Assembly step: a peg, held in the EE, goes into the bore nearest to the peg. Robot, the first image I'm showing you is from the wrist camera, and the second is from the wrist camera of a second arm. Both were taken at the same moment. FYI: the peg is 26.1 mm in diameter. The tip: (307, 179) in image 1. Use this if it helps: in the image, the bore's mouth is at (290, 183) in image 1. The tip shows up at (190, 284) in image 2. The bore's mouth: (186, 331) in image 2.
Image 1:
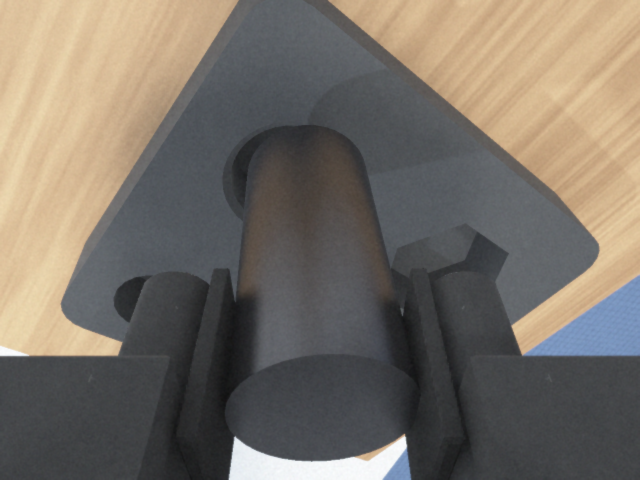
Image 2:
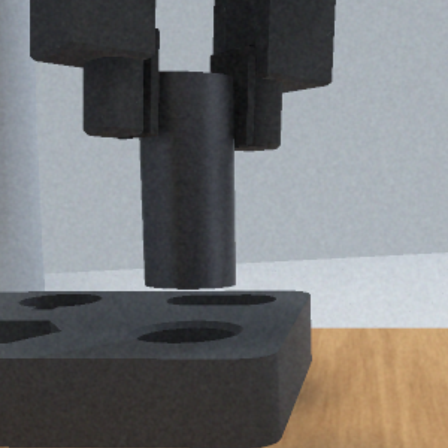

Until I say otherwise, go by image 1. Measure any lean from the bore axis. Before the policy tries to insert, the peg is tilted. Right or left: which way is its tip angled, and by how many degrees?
Right, 3 degrees

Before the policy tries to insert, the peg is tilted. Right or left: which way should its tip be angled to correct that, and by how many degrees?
Left, 3 degrees

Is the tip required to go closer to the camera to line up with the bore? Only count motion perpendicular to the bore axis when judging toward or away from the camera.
No

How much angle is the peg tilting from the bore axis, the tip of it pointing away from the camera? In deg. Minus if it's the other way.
-1

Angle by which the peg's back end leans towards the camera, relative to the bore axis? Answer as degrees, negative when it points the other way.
-1

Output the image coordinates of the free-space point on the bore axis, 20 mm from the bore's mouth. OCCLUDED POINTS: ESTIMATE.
(295, 231)

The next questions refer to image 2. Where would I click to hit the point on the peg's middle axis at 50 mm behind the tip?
(185, 102)

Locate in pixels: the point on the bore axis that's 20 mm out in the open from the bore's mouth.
(182, 265)

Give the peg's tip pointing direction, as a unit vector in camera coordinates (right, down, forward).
[-0.01, 0.97, 0.24]

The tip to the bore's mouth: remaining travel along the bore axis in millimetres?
15.8 mm

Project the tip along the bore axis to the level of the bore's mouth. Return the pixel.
(193, 338)

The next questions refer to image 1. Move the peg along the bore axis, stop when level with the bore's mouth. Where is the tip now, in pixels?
(301, 144)
